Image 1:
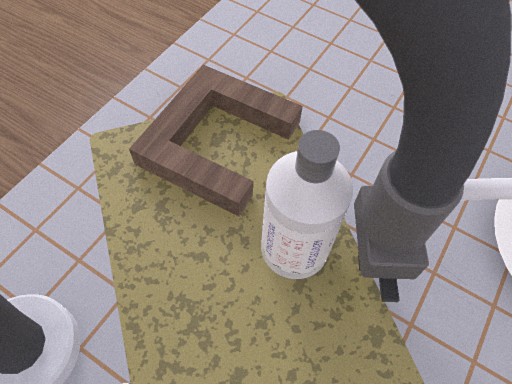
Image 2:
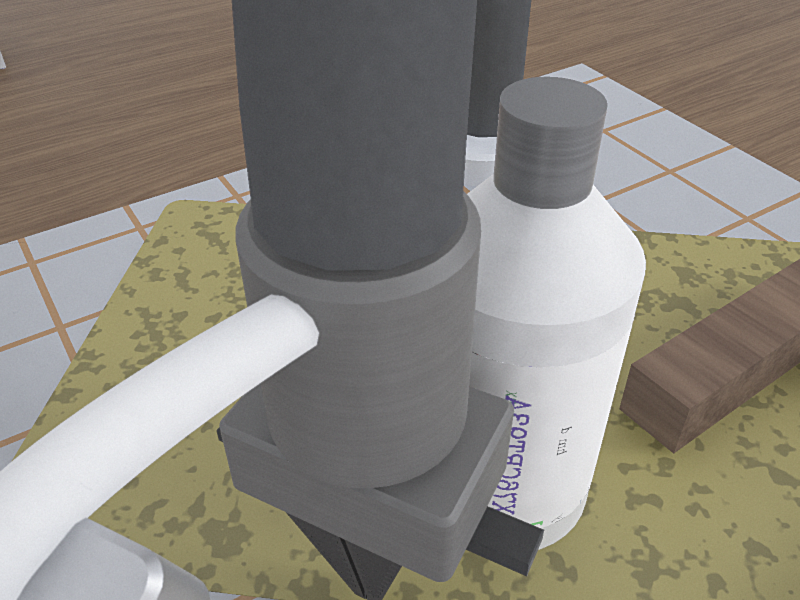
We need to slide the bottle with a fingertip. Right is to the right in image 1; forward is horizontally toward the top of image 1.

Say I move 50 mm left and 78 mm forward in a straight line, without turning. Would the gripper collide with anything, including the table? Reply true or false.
true
